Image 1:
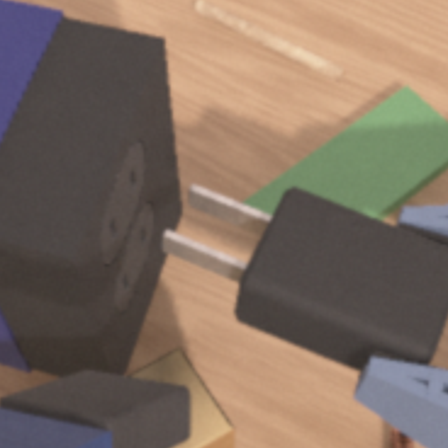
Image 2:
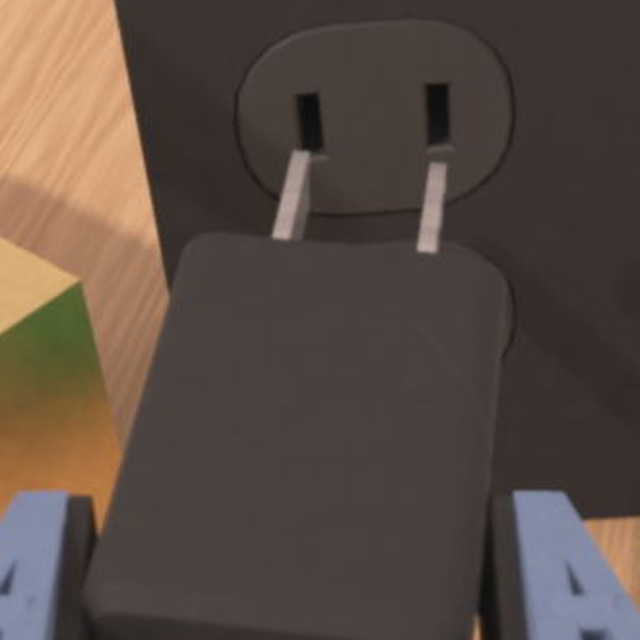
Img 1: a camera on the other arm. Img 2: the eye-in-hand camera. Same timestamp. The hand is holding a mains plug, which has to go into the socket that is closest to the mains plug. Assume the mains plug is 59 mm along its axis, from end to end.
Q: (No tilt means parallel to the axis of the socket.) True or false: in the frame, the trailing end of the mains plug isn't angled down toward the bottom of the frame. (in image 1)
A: False
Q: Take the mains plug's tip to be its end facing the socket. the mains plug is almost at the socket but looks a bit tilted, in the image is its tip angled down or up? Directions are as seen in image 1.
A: its tip is angled up.
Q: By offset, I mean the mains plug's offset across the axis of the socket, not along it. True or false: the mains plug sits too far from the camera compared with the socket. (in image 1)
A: False
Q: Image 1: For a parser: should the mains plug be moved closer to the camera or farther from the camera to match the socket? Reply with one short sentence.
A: It should be moved farther from the camera.
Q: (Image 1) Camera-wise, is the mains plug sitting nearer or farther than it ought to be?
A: nearer
